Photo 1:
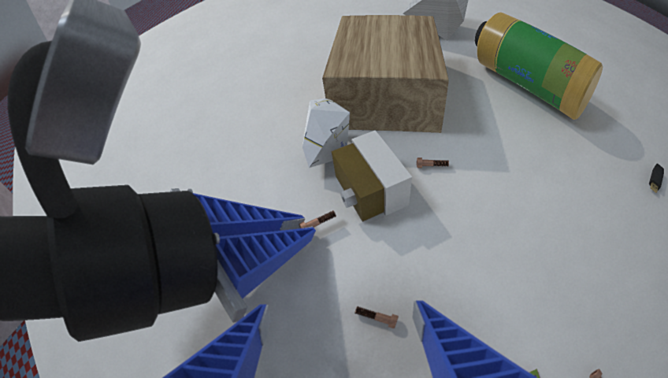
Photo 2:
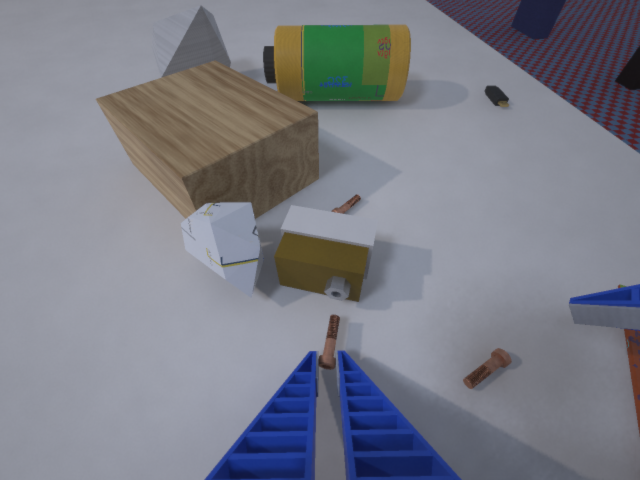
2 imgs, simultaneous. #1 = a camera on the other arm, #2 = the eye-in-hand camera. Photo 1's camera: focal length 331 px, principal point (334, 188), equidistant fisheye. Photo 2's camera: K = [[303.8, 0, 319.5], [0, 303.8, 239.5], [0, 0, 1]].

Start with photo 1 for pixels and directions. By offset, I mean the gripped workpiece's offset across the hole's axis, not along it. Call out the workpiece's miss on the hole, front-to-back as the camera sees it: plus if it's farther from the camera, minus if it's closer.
+5 mm

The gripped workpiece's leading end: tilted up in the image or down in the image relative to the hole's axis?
Up

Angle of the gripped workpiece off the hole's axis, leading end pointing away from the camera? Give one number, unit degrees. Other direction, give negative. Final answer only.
2.0

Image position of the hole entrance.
(343, 200)

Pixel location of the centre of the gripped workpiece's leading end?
(334, 213)

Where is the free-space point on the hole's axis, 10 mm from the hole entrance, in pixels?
(329, 206)

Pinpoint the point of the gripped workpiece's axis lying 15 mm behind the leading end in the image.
(313, 223)

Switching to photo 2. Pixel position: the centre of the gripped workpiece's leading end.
(335, 316)

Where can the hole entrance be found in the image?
(336, 294)

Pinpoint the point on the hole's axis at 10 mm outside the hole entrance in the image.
(331, 313)

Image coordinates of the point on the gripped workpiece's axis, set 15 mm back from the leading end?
(329, 347)

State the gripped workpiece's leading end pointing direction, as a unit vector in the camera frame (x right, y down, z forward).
[0.19, -0.75, 0.63]

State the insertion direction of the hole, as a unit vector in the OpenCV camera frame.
[0.24, -0.75, 0.62]

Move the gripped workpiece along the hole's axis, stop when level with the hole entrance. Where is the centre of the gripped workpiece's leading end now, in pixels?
(338, 302)

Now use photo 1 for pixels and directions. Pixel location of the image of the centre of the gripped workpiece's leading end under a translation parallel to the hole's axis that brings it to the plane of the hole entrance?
(345, 208)
